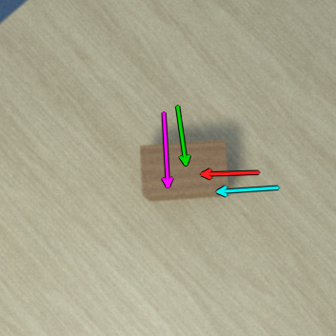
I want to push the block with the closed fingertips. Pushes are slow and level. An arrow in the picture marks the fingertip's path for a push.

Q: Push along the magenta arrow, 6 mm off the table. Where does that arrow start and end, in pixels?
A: From [163, 113] to [167, 186]

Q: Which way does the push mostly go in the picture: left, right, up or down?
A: down

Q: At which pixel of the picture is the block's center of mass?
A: [185, 172]

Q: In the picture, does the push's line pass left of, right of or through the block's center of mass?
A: Left of it

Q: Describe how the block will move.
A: It slides, and turns counterclockwise by about 50° (seen from above).
